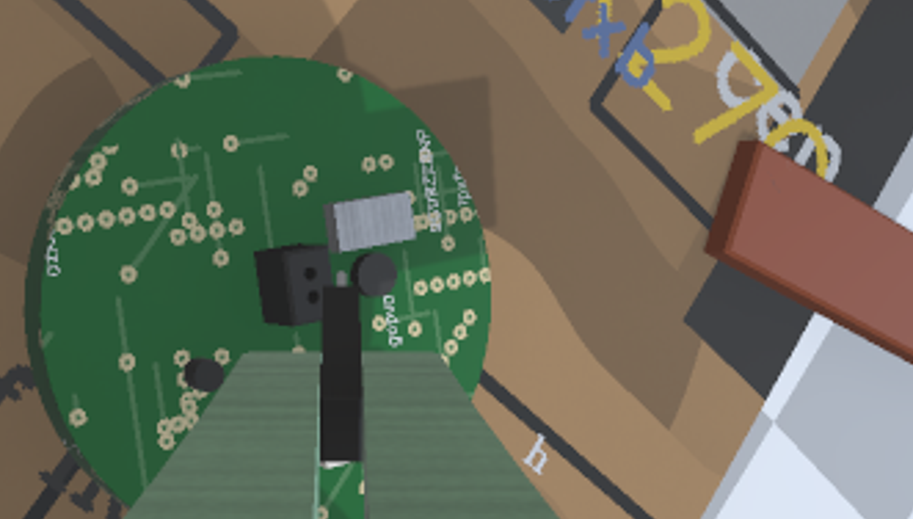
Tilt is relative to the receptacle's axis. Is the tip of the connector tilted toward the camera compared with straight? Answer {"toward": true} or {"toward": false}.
{"toward": false}
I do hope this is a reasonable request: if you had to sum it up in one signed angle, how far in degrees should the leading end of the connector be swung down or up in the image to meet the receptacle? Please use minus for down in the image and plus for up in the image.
-22°
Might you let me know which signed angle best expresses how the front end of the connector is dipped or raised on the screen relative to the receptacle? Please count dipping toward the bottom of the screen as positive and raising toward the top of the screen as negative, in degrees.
-22°
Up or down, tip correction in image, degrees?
Down 22°
